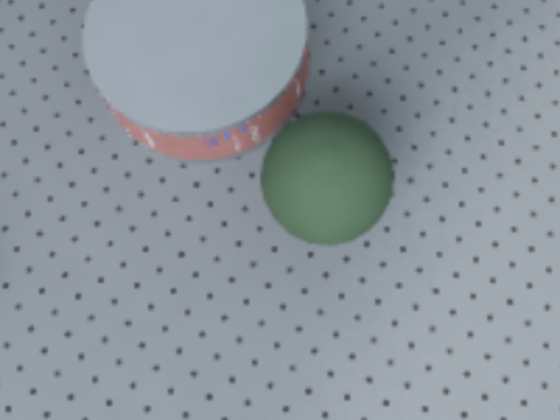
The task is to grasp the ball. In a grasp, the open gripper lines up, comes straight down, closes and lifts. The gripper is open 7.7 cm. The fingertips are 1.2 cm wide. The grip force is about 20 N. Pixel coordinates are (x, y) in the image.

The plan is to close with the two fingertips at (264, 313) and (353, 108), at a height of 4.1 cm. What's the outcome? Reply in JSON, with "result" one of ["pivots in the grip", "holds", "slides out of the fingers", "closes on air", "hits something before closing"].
{"result": "slides out of the fingers"}
